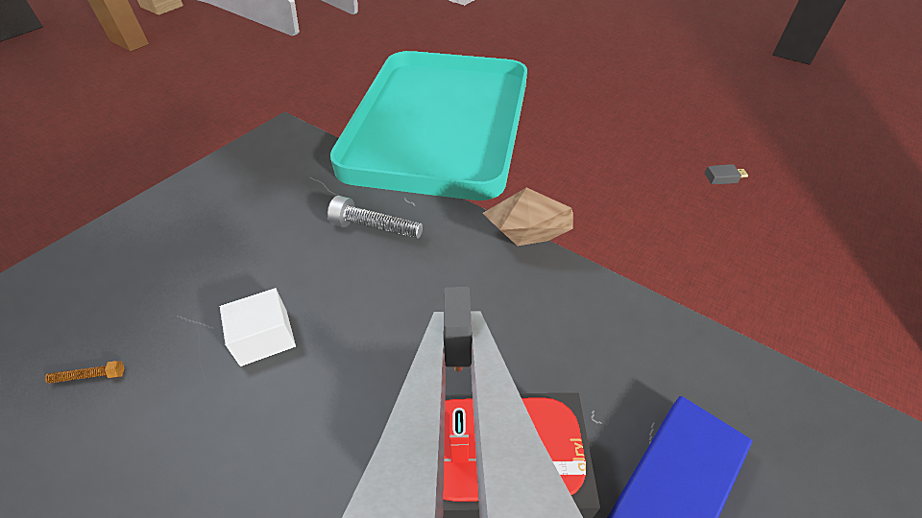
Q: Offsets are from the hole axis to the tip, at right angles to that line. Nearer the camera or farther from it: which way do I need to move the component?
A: Nearer the camera.
